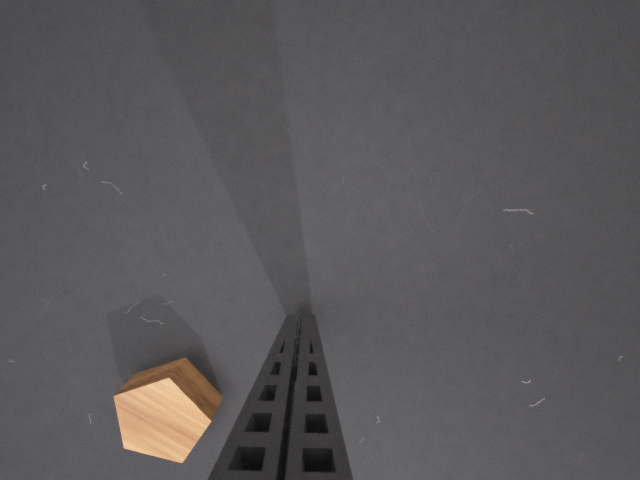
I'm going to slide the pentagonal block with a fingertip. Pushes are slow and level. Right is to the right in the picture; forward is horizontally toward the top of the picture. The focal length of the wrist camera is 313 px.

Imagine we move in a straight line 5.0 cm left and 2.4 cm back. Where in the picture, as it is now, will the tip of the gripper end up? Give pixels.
(179, 377)

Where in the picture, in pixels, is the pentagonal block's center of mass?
(168, 409)

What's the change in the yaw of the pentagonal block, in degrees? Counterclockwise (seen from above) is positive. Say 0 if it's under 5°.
16
